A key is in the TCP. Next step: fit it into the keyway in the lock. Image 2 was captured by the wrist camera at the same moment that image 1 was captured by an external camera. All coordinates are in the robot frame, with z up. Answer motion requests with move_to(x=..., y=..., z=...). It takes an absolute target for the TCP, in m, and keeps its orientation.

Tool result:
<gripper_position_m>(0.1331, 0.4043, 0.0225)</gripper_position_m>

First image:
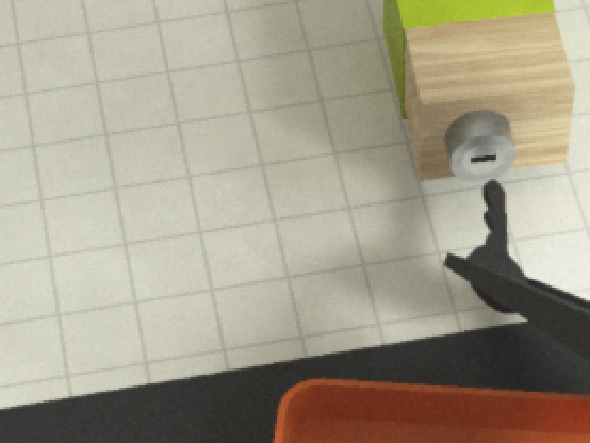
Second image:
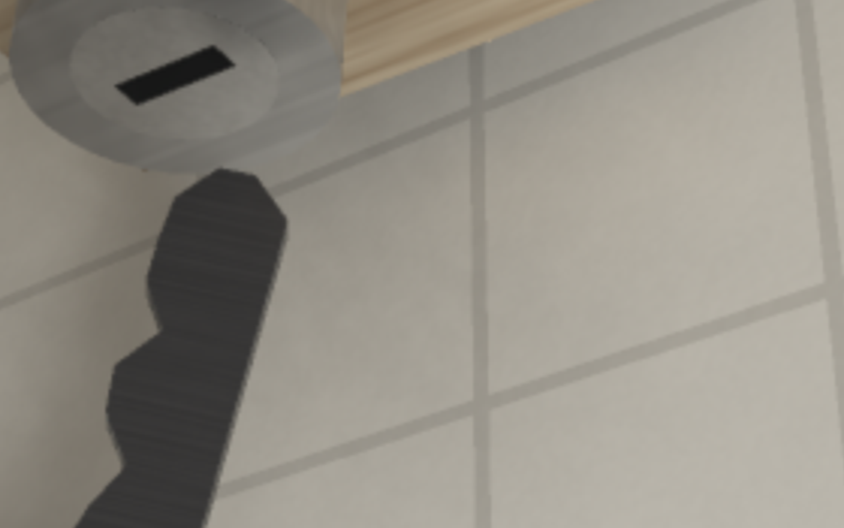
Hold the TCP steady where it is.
move_to(x=0.1331, y=0.4043, z=0.0225)
